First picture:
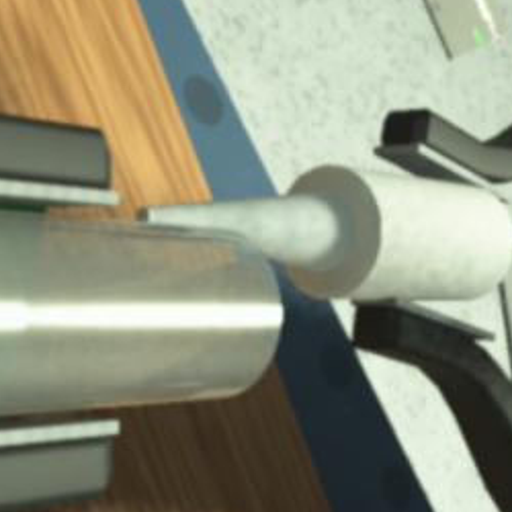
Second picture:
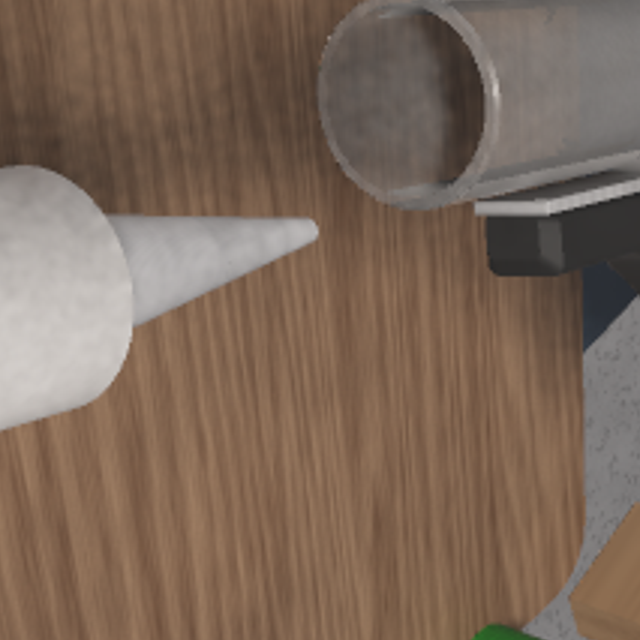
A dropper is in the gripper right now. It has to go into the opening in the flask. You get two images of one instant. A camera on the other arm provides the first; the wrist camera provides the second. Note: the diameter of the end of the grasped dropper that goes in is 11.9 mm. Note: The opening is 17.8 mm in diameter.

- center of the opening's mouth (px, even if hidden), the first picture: (217,312)
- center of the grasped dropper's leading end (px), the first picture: (142,216)
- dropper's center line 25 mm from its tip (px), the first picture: (285,228)
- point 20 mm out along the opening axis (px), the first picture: (330,312)
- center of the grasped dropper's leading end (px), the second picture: (307,230)
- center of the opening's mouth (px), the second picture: (403,101)
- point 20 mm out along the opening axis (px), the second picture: (260,120)
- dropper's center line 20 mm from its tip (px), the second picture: (159,262)
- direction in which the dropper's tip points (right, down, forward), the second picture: [0.41, -0.17, 0.90]
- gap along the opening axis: 0.1 mm
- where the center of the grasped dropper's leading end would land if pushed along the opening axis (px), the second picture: (308,230)
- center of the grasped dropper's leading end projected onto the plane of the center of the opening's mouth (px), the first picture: (141,216)
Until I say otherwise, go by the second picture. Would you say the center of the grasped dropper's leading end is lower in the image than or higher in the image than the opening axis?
lower
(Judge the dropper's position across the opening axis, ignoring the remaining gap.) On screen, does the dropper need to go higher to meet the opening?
Yes
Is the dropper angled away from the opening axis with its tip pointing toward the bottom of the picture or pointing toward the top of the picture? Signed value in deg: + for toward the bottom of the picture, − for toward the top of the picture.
0
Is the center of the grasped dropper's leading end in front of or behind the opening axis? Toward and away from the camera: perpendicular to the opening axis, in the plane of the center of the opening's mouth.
behind
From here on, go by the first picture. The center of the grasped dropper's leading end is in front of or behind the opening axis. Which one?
behind
